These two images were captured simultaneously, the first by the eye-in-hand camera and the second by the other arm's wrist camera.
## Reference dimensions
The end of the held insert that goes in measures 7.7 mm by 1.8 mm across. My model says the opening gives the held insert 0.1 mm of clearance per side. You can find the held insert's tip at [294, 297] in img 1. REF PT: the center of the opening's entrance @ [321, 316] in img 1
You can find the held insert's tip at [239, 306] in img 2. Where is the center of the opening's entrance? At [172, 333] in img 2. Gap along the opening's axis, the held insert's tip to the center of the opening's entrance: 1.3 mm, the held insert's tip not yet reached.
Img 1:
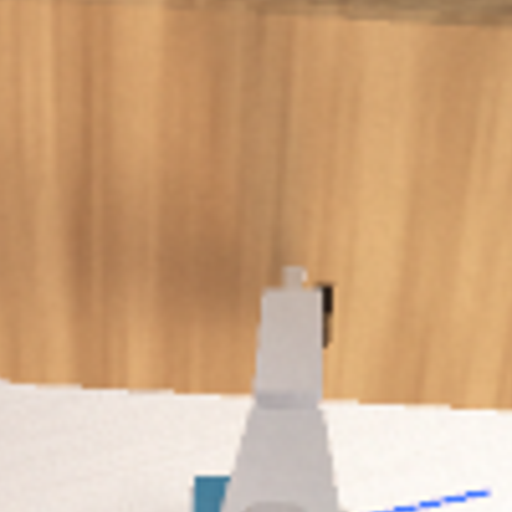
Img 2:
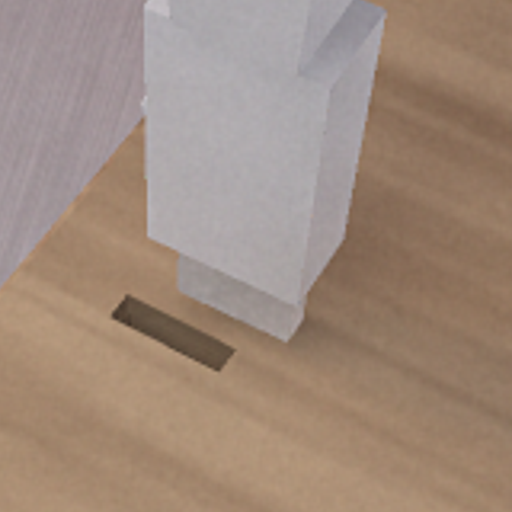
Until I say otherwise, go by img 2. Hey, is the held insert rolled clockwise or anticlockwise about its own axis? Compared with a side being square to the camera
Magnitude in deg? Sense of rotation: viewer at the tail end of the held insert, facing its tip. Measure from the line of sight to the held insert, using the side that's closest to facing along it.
25° clockwise

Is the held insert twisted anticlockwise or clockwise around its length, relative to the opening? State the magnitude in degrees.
3° anticlockwise

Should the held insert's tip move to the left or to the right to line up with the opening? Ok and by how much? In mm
4 mm left

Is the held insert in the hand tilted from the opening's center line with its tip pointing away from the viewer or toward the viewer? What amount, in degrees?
1° away

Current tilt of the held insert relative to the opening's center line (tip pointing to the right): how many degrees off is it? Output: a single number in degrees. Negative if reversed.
-3

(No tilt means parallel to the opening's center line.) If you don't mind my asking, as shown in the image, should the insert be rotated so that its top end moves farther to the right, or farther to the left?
Its top end should move 3° farther to the left.

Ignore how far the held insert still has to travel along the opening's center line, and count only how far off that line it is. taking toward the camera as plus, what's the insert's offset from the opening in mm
-1 mm

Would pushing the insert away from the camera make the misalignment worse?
Yes
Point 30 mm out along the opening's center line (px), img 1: [320, 503]
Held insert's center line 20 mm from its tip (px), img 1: [288, 410]
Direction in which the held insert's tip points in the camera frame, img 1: [0.04, -0.64, 0.77]
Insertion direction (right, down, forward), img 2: [0.03, 0.48, 0.88]
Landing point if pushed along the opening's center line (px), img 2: [239, 320]
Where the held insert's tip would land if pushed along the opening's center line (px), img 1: [294, 290]

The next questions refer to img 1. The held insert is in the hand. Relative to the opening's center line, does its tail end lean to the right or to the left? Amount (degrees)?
1° left

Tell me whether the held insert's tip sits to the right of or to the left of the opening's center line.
Left
